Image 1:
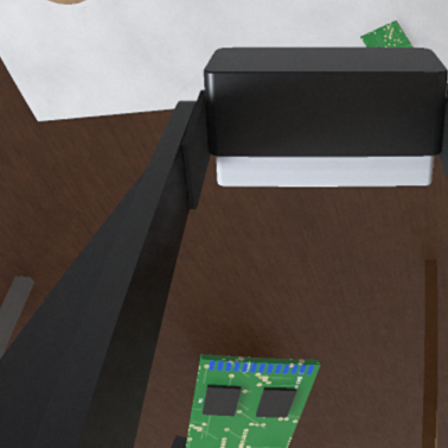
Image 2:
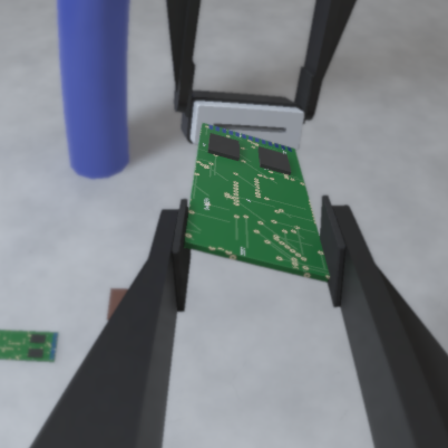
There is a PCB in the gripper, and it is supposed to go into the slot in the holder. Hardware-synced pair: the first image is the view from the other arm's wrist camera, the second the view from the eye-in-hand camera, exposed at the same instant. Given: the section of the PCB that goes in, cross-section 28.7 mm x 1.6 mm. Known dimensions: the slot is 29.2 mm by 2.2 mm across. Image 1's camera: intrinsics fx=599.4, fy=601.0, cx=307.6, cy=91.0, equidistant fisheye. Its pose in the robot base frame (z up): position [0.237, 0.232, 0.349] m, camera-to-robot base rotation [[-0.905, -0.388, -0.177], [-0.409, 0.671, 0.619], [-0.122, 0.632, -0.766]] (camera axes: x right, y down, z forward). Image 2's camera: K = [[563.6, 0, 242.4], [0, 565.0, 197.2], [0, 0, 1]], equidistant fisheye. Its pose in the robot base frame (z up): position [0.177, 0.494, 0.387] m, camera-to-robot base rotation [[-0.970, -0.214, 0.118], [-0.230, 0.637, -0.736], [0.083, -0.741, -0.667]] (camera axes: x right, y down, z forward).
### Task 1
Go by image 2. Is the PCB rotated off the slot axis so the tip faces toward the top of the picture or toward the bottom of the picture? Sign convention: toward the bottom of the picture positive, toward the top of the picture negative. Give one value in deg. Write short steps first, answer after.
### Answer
Tip at (248, 137)
50 mm back along its center line: (254, 217)
If it were straight, that would be at (308, 197)
The difference has a component of 17.4 px toward the bottom of the picture
At about 4.32 px/mm, that's 17.4 / 4.32 = 4.0 mm
Its back end leans asin(4.0 / 50) = 5° that way, so its tip points toward the top of the picture
=> -5
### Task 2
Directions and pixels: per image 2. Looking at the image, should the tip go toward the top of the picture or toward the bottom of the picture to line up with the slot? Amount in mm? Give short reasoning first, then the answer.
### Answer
Tip at (248, 137), slot at (250, 128)
Gap along the axis ≈ 46.8 mm
Pushed straight in, it lands at (216, 105)
Its miss has a component of 24.6 px toward the top of the picture
Scale that way ≈ 2.58 px/mm
Offset = 24.6 / 2.58 = 9.5 mm
=> Down, 9.5 mm
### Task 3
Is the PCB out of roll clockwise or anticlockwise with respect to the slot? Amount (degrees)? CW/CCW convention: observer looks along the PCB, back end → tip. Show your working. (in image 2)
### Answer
Across its tip, its midline runs from (201, 124) to (294, 150)
Matched to the slot, that would run from (200, 132) to (296, 143)
So it's rolled about 9° clockwise
=> Clockwise, 9 degrees
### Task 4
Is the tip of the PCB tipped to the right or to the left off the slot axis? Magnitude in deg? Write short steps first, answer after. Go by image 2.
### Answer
Tip at (248, 137)
50 mm back along its center line: (254, 217)
If it were straight, that would be at (308, 197)
The difference has a component of 51.4 px to the left
At about 4.45 px/mm, that's 51.4 / 4.45 = 11.6 mm
Its back end leans asin(11.6 / 50) = 13° that way, so its tip points to the right
=> Right, 13 degrees
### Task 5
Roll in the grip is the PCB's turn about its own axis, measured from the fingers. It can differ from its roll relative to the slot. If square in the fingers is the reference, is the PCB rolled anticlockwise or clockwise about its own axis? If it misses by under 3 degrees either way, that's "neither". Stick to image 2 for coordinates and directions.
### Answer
Clockwise
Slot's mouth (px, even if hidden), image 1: (324, 169)
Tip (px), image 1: (261, 359)
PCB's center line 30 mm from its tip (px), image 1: (243, 425)
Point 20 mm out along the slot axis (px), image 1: (323, 250)
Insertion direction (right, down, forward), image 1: [0.00, -0.95, -0.31]
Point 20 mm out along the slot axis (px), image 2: (265, 141)
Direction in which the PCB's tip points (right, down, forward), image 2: [-0.02, -0.44, 0.90]
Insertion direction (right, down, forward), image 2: [-0.25, -0.35, 0.90]
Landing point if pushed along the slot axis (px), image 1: (252, 186)
